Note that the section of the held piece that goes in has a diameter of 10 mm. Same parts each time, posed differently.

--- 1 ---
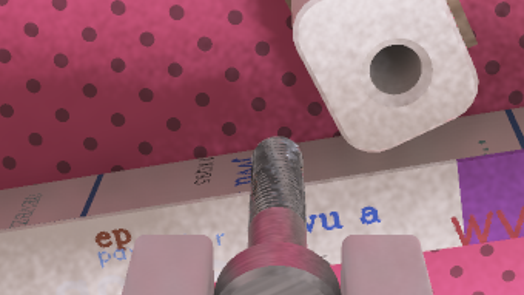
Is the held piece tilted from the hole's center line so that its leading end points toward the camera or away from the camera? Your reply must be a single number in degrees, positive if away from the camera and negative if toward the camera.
3
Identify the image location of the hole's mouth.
(396, 73)
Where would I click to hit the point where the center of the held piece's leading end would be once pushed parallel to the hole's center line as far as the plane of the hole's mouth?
(276, 109)

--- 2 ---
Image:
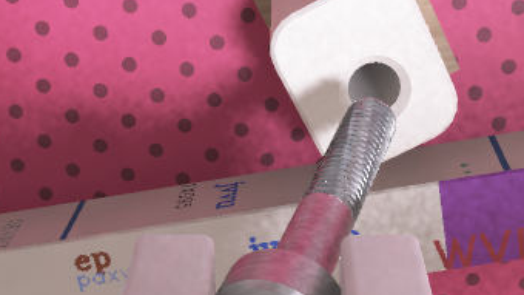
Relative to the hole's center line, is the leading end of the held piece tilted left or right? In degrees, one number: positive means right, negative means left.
19
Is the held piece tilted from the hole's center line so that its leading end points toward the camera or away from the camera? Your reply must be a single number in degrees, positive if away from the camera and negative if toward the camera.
-6
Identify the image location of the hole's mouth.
(374, 91)
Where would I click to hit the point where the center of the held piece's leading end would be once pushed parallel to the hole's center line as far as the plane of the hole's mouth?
(362, 80)

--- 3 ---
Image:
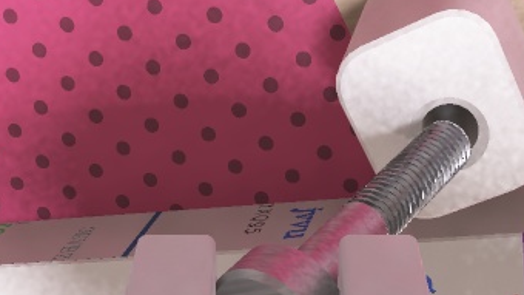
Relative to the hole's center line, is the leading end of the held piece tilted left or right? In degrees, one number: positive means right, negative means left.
21
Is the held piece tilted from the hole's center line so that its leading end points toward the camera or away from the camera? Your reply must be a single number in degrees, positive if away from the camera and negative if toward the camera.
-6
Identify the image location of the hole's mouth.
(448, 135)
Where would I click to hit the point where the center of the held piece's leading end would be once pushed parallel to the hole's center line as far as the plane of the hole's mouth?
(448, 136)

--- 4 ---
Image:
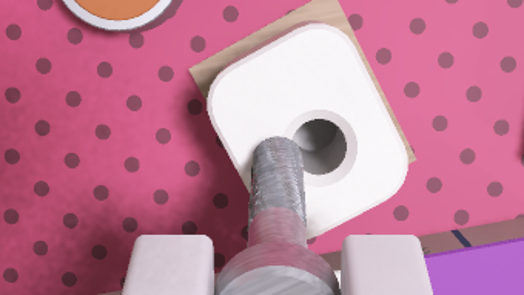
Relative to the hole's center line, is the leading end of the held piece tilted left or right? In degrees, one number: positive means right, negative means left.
0
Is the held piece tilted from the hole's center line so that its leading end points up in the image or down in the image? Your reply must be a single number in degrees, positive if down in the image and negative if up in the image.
-14
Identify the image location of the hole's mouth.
(319, 148)
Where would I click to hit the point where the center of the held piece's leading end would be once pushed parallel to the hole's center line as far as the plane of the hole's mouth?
(277, 158)

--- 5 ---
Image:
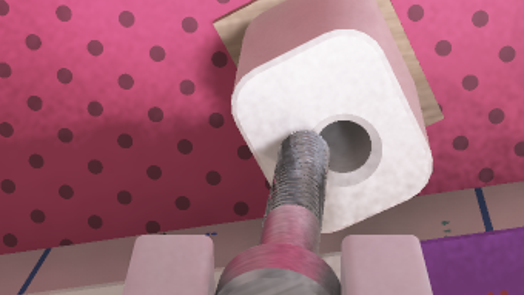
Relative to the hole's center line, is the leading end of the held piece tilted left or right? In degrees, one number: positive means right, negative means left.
3
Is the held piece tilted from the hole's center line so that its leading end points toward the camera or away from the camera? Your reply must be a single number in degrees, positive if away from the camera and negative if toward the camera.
-1
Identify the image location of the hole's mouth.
(343, 150)
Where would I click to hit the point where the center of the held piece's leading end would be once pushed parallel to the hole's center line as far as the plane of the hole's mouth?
(304, 151)

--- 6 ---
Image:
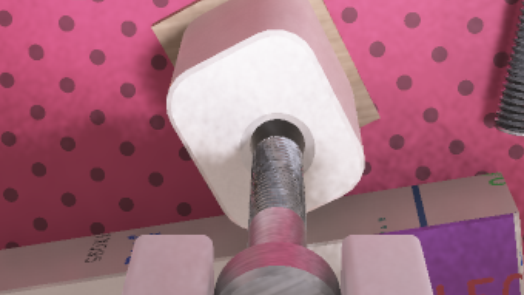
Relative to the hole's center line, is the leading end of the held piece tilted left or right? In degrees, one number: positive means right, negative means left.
0
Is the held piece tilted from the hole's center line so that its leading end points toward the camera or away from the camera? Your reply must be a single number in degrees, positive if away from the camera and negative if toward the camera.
0
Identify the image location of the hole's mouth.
(277, 149)
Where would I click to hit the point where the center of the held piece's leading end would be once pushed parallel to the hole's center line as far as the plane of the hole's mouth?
(277, 149)
